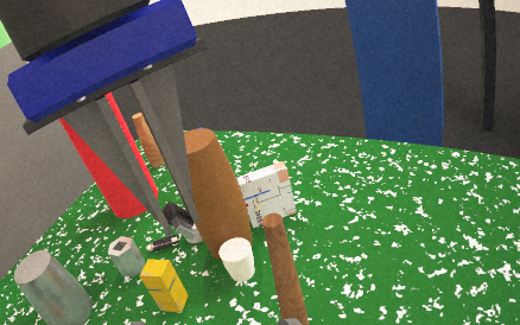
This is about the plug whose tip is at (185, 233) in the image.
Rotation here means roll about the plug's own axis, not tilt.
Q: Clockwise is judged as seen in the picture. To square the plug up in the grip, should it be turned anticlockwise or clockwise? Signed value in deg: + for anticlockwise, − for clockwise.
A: -32
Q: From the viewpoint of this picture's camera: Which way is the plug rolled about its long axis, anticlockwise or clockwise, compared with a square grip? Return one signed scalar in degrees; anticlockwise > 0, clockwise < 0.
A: 32
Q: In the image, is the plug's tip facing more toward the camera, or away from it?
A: toward
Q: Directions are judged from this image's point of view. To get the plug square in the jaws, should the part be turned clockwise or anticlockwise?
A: clockwise
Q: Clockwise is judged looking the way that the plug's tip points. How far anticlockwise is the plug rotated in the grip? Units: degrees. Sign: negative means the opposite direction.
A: -32
